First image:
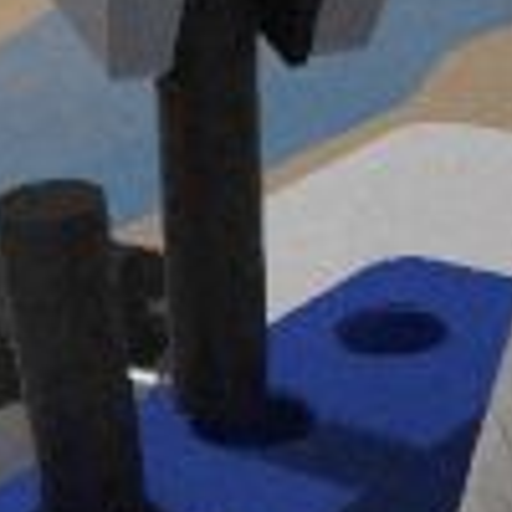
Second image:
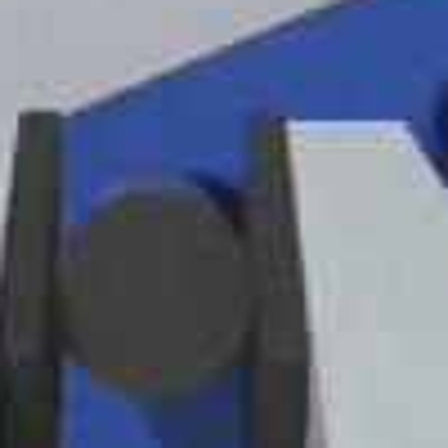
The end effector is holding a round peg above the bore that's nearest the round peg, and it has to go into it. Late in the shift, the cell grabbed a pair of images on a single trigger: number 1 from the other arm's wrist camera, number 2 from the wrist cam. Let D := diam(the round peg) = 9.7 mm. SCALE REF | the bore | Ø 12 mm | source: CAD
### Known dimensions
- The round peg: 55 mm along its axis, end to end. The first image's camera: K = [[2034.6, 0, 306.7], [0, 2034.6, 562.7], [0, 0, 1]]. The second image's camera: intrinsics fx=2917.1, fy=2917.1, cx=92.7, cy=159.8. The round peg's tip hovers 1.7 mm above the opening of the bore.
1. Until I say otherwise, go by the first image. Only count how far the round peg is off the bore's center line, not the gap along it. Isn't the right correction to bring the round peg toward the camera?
Yes

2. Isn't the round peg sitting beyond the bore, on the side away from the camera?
Yes

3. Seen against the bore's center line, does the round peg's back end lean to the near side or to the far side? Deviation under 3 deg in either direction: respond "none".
far side

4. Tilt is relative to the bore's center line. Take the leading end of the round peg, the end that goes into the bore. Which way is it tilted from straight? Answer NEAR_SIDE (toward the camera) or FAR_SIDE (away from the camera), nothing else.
NEAR_SIDE

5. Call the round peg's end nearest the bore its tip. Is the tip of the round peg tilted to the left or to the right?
The tip is tilted to the left.

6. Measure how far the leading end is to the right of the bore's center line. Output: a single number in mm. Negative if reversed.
-3

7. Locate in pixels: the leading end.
(220, 401)

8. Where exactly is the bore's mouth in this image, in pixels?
(258, 416)

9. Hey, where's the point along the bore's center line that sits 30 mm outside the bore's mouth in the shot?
(226, 123)

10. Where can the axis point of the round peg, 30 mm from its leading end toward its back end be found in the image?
(207, 95)

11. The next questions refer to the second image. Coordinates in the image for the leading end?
(154, 243)

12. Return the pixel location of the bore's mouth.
(199, 273)

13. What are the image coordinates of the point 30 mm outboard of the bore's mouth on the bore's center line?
(149, 339)

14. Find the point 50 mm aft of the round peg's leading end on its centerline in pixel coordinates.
(151, 287)

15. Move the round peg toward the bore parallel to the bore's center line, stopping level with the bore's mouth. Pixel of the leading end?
(156, 240)

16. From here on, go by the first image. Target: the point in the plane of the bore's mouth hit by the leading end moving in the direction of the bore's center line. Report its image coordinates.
(222, 417)

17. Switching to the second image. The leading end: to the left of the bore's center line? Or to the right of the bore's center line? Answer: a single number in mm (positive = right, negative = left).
-3

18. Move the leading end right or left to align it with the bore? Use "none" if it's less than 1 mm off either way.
right
